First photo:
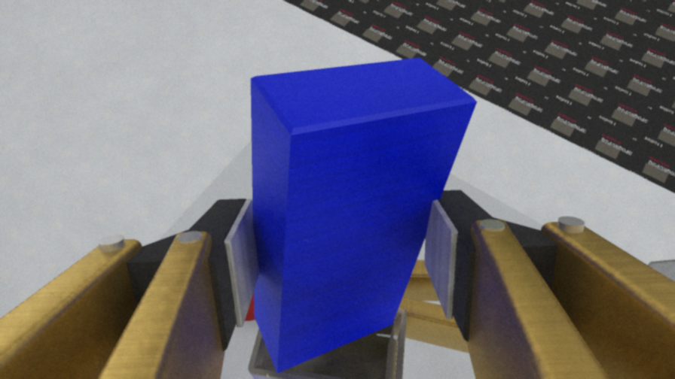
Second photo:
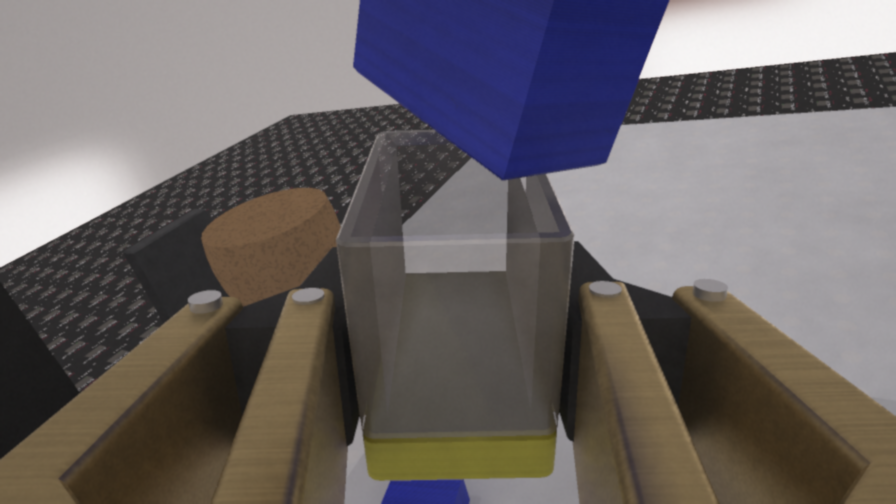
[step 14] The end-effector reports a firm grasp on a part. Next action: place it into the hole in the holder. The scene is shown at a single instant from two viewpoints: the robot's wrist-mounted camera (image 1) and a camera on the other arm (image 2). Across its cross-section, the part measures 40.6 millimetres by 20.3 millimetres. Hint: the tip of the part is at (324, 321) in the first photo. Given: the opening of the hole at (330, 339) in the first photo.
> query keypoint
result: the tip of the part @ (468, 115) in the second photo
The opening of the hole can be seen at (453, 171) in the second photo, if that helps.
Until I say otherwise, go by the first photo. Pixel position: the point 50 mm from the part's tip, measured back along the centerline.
(343, 214)

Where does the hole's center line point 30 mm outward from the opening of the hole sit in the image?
(327, 305)

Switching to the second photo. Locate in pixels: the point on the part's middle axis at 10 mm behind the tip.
(483, 52)

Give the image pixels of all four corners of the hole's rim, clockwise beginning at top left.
(395, 135), (509, 132), (541, 225), (368, 229)

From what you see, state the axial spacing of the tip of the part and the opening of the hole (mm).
8.3 mm

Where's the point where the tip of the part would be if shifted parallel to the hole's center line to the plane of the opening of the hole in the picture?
(469, 166)

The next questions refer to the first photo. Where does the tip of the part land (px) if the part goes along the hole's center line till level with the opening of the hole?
(325, 330)

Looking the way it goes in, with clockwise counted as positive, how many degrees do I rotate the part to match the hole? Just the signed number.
+36

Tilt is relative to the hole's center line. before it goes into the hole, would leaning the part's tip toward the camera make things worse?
yes

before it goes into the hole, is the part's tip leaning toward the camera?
yes

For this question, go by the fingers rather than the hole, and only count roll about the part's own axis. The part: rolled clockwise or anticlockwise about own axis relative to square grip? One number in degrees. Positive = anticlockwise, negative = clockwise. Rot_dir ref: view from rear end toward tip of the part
26

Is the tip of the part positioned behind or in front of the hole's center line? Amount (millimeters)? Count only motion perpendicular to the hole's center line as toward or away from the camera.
Behind, 3.2 mm

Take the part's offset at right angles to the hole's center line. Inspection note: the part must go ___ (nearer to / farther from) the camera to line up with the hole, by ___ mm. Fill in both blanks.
Nearer to, 3.2 mm

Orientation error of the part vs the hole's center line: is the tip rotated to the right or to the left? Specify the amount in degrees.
Left, 9°

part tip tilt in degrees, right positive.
-9

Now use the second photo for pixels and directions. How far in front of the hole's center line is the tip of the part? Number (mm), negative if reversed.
-2.3

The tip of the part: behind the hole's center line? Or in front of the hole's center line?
Behind
